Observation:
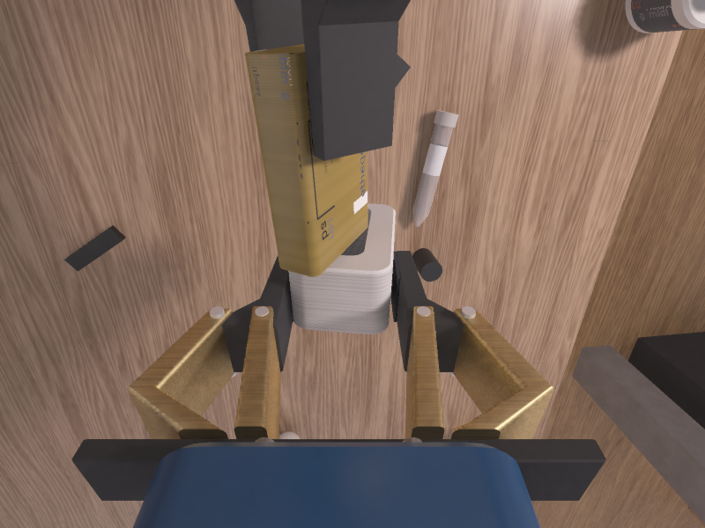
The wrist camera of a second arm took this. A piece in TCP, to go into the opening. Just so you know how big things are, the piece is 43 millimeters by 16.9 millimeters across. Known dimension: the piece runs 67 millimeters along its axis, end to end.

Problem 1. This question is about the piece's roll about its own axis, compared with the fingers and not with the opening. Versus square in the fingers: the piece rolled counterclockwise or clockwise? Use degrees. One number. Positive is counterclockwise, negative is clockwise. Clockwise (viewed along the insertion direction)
32
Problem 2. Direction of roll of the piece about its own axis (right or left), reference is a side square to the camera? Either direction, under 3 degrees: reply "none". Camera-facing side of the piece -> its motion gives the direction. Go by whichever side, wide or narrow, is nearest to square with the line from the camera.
left
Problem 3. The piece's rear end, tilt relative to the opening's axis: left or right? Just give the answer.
left
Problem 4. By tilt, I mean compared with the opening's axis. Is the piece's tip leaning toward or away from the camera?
It's leaning away from the camera.
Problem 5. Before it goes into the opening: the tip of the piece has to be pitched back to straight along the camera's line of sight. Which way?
Toward the lens
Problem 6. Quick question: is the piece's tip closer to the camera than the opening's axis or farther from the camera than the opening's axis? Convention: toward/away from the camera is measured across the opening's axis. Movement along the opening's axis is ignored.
closer
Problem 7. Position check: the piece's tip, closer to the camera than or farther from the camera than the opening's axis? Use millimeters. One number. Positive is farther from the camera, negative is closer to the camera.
-17
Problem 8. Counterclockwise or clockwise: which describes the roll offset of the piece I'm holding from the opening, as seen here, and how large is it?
Clockwise, 20°.
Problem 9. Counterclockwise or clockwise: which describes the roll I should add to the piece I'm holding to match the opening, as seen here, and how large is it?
Counterclockwise, 20°.
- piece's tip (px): (327, 244)
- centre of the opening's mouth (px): (344, 227)
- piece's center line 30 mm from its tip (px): (321, 169)
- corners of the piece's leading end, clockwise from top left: (276, 268), (335, 218), (370, 224), (317, 279)
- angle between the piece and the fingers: 0 degrees
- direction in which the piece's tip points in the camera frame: [0.04, 0.84, 0.54]
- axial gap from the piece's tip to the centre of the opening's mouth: 1 mm
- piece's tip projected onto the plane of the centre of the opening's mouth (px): (327, 247)
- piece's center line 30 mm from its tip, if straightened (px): (324, 168)
